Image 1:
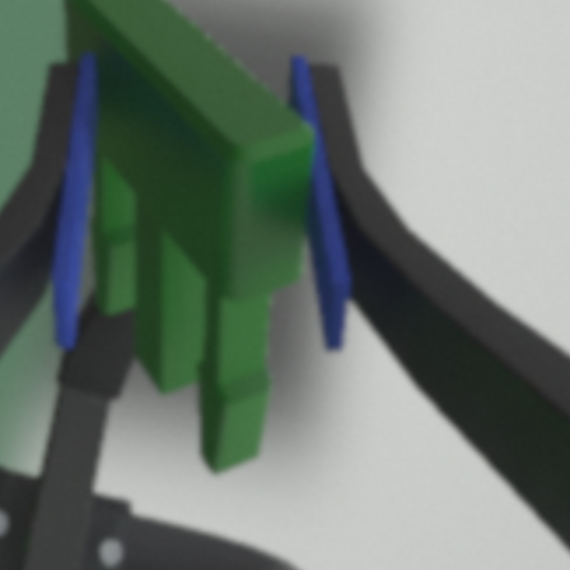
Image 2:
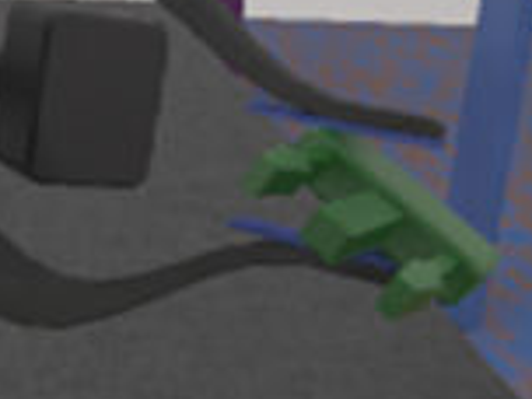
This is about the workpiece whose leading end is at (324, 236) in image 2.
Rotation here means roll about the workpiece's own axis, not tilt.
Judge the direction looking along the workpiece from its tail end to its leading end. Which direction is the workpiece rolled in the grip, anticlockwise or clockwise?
anticlockwise
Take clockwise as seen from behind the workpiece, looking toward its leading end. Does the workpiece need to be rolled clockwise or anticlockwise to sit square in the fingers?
clockwise
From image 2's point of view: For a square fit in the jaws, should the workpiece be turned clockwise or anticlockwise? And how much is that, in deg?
28.1 degrees anticlockwise
